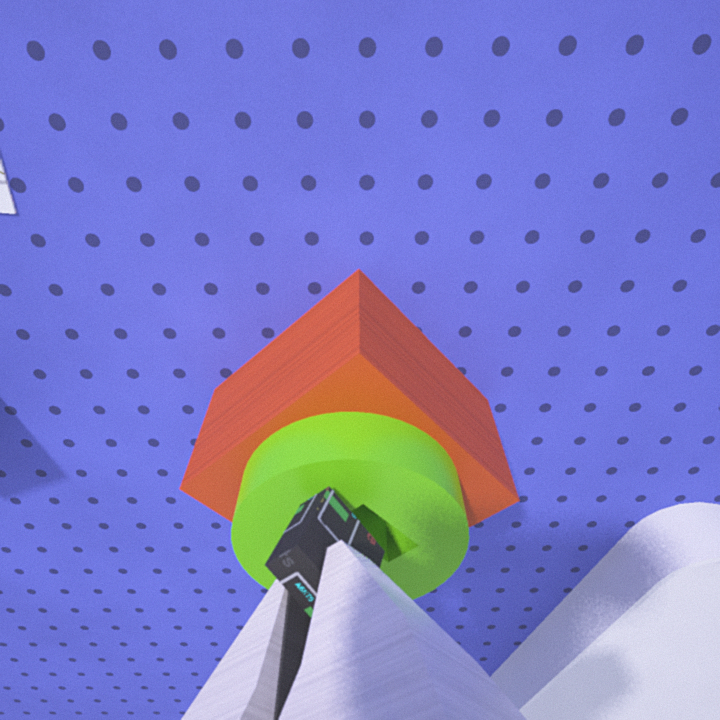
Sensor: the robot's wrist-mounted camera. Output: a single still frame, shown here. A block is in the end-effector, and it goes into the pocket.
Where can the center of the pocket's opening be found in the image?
(376, 534)
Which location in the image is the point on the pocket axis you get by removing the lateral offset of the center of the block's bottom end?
(376, 552)
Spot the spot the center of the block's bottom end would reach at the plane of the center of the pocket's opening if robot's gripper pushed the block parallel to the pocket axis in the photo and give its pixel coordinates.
(343, 509)
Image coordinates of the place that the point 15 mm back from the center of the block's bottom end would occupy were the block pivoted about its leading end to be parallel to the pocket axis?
(341, 590)
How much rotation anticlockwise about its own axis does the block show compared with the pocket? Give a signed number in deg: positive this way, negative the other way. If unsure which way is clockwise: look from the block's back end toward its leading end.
0
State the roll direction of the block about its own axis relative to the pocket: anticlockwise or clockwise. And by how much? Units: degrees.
0 deg
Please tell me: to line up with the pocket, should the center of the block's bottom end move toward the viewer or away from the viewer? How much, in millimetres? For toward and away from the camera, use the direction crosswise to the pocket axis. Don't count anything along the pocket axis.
9 mm away
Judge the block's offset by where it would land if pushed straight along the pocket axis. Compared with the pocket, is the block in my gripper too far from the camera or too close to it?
It's too close to the camera.
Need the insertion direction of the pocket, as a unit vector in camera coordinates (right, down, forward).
[0.00, -0.57, 0.82]
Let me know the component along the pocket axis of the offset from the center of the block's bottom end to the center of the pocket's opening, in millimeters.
5
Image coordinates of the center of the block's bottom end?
(342, 526)
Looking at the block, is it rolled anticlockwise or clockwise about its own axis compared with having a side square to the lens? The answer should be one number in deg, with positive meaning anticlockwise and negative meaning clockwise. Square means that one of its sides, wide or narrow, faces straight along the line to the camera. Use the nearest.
-29
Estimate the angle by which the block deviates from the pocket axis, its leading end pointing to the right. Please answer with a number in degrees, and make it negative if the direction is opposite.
14
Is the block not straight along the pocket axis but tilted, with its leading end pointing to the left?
no
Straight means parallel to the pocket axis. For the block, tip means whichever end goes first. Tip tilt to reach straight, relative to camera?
16° toward the camera.
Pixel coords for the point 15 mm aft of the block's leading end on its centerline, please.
(322, 573)
